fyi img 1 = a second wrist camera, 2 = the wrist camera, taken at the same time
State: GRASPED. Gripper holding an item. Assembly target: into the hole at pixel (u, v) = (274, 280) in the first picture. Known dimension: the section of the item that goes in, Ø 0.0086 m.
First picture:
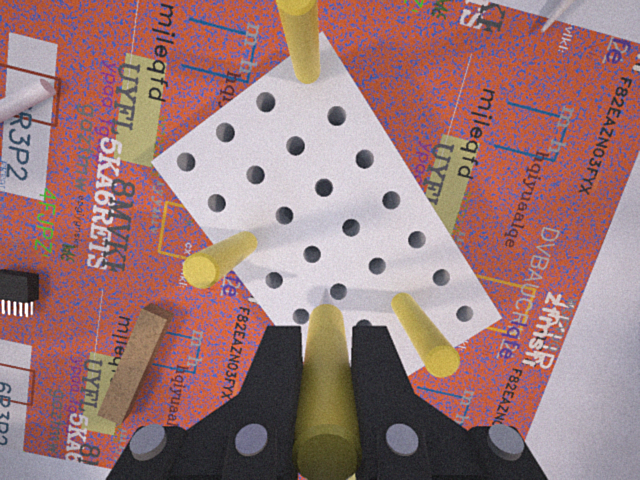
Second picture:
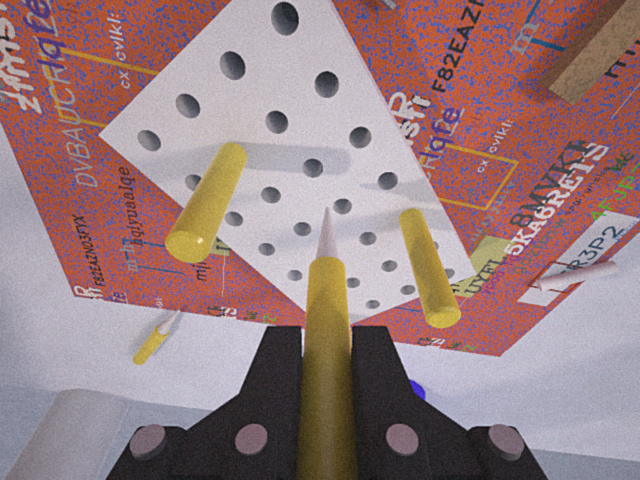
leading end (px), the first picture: (326, 290)
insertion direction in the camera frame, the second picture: [0.00, -0.66, 0.75]
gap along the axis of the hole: 20 mm
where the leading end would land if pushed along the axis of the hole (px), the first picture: (326, 278)
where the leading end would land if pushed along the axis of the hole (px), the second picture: (327, 182)
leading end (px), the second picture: (327, 208)
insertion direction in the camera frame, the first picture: [0.00, -0.18, 0.98]
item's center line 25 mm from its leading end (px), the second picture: (327, 250)
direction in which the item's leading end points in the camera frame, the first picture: [0.00, -0.18, 0.98]
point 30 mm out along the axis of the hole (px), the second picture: (398, 221)
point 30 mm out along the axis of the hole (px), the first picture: (262, 299)
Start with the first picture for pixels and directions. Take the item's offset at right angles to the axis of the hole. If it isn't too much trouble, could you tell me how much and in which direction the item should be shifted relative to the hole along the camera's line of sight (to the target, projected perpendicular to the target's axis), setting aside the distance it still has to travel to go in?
9 mm away from the camera
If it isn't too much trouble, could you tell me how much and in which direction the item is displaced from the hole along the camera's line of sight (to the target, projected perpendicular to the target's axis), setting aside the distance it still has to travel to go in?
9 mm toward the camera
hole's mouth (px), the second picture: (387, 181)
